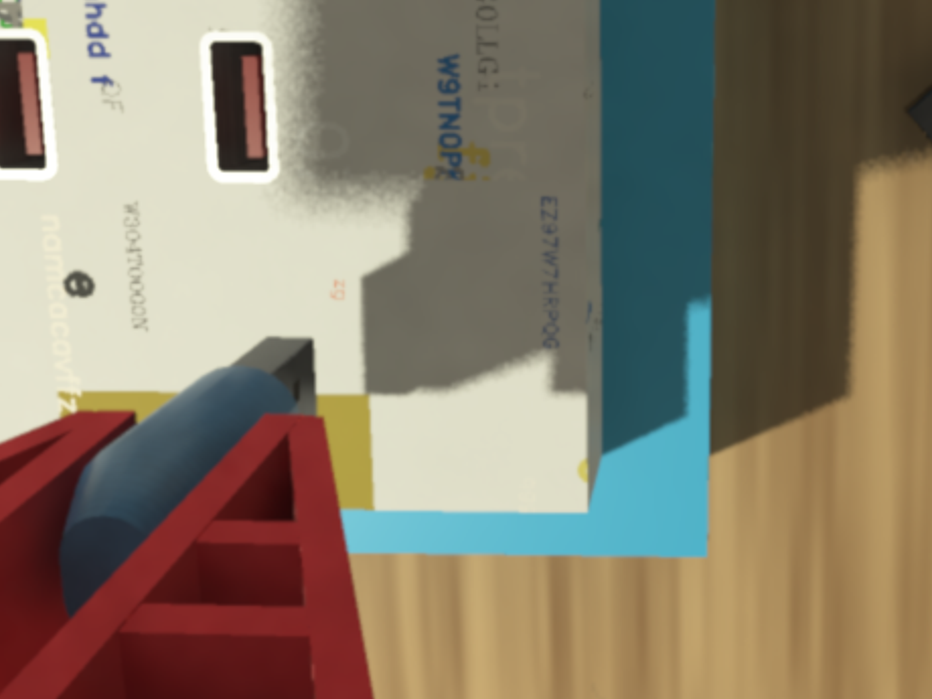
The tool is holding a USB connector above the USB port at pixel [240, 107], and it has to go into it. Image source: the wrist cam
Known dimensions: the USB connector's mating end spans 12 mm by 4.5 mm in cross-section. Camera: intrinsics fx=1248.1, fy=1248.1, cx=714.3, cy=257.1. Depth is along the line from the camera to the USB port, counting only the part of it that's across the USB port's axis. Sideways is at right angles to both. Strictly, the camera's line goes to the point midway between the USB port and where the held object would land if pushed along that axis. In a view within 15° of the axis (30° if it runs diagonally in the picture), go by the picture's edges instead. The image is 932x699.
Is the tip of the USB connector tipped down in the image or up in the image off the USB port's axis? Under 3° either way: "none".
none
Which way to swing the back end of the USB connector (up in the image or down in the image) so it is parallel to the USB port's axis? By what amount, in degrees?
up, 1°
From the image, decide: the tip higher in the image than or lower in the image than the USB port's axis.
lower
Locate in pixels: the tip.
(293, 399)
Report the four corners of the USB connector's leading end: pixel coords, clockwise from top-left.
(265, 335), (314, 336), (320, 461), (271, 460)
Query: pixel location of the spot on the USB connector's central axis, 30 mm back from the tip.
(149, 539)
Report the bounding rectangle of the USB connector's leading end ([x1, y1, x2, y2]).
[265, 335, 320, 461]
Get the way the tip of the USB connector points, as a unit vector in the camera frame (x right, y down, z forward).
[0.00, -0.21, 0.98]
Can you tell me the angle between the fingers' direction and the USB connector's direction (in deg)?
3°
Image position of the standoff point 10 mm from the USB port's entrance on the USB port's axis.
(197, 116)
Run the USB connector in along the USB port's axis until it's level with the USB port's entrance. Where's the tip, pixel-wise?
(327, 368)
